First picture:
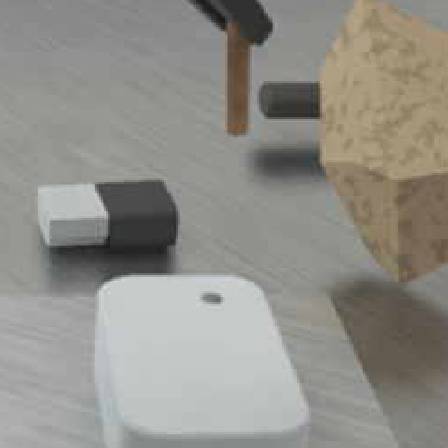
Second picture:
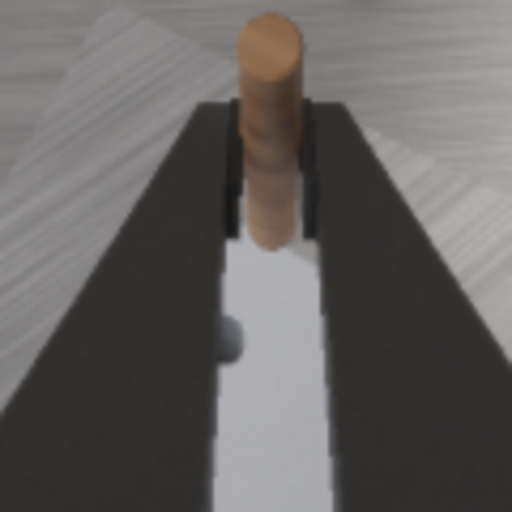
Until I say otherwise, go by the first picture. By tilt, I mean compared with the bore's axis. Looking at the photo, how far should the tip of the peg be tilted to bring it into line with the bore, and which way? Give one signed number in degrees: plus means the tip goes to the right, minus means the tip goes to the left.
-6°

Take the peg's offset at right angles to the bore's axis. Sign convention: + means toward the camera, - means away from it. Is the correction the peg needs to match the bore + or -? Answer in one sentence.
The correction is -.

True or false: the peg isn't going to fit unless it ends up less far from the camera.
False

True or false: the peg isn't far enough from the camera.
True

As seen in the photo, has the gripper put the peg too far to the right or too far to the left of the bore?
It has put it too far to the right.

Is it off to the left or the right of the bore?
right

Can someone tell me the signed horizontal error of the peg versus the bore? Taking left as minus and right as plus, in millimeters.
+1.1 mm
